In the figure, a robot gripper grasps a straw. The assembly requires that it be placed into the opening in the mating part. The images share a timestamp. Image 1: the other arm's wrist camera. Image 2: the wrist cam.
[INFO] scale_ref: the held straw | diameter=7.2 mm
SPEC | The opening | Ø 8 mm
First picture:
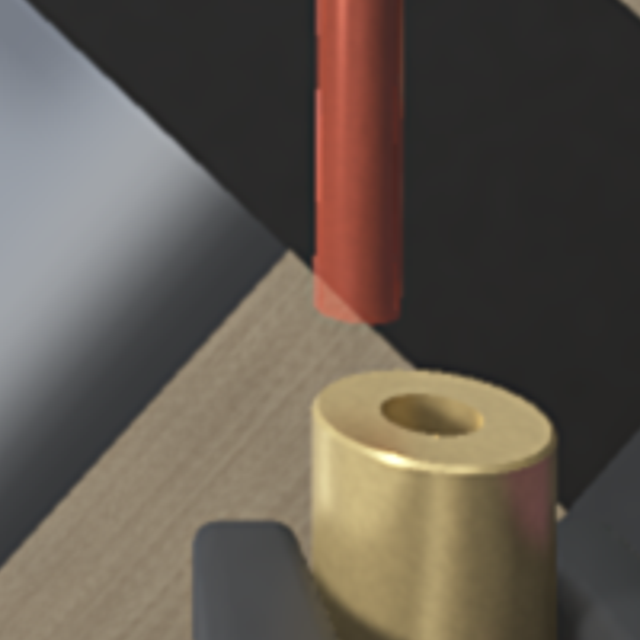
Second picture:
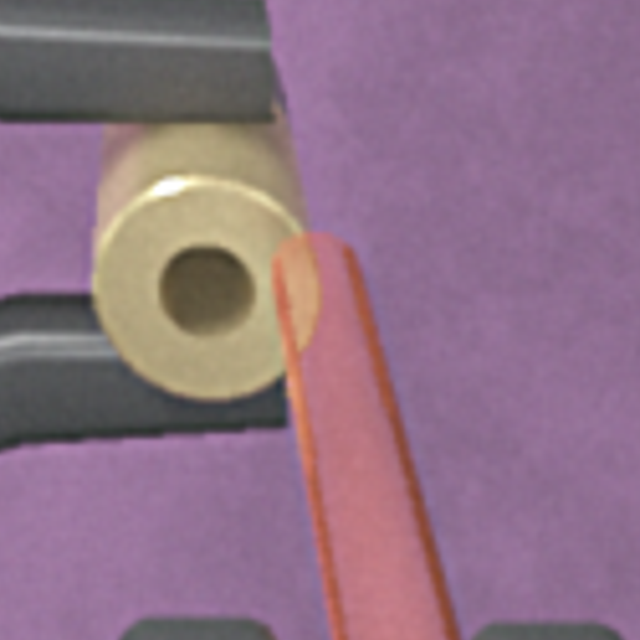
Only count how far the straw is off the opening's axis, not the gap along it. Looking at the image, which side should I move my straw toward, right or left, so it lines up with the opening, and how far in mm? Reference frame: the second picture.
Left, 9 mm

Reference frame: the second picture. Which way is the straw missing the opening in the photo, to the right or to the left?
It's missing it to the right.

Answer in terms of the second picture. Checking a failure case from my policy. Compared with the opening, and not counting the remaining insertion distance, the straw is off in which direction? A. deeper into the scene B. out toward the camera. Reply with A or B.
B

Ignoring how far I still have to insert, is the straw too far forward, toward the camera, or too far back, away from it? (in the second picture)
It's too far forward.

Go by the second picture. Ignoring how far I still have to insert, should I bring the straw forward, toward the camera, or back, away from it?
I should bring it back.
